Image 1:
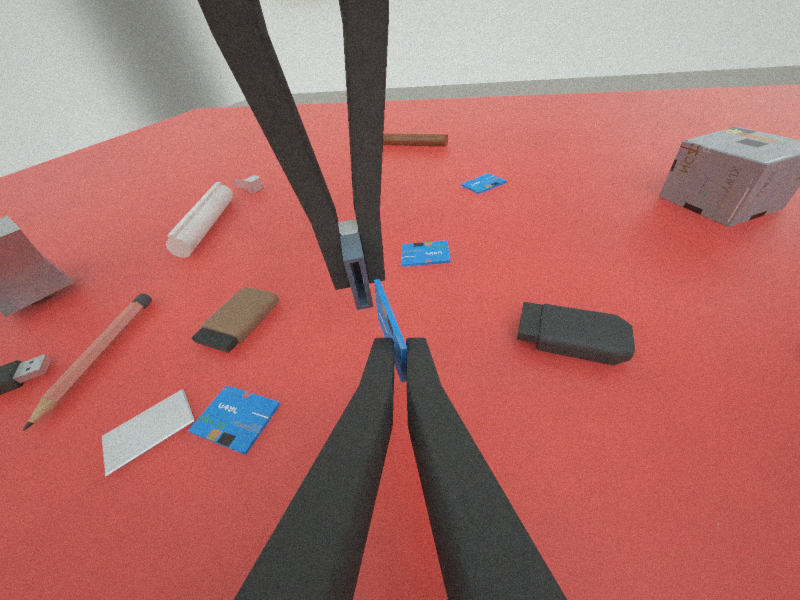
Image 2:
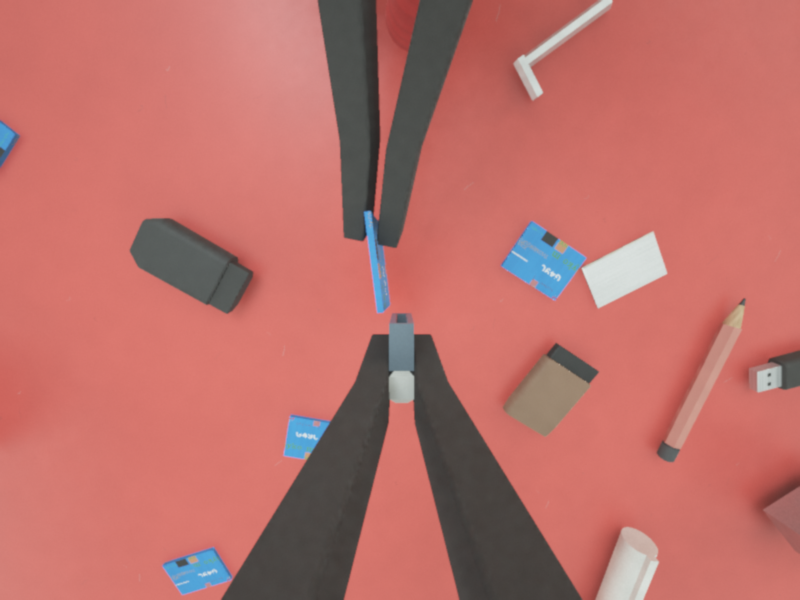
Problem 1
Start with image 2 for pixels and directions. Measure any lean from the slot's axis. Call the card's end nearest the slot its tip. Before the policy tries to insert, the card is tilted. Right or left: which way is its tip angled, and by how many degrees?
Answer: Right, 7 degrees
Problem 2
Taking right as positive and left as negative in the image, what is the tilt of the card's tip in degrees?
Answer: 7°
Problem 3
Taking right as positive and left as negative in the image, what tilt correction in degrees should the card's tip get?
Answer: -7°
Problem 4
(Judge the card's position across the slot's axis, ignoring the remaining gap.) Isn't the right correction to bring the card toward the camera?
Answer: Yes
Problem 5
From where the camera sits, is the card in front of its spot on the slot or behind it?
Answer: behind
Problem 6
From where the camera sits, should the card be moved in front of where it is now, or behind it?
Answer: in front
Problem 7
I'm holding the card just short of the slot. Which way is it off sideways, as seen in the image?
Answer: Left.
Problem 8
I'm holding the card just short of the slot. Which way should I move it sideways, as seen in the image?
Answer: Right.
